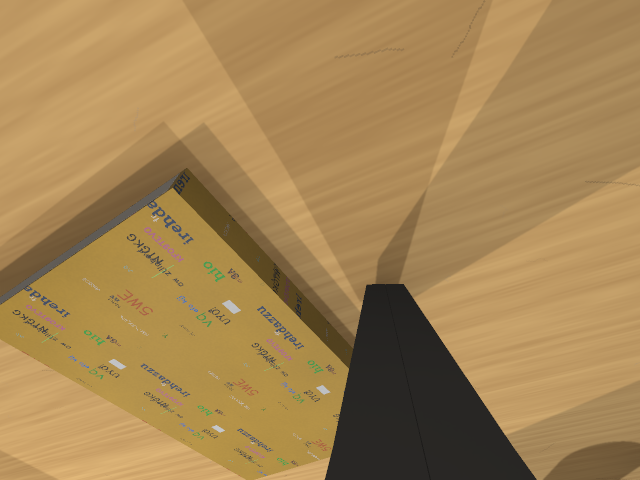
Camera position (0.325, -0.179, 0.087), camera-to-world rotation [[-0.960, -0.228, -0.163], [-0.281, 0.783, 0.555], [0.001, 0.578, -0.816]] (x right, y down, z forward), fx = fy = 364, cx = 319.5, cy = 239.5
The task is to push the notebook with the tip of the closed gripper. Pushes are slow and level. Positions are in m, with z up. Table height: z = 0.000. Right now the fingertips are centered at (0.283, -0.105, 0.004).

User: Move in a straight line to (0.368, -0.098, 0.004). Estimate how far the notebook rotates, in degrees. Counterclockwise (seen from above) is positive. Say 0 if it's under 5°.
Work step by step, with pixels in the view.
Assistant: The push goes from (381, 301) to (102, 259).
In the view, it goes mostly left.
The center of mass is at (227, 372). Projected to the push's height, it's at (228, 368).
The push's line passes above the center of mass.
Pushing left, above the center of mass, turns it counterclockwise.
Answer: 29
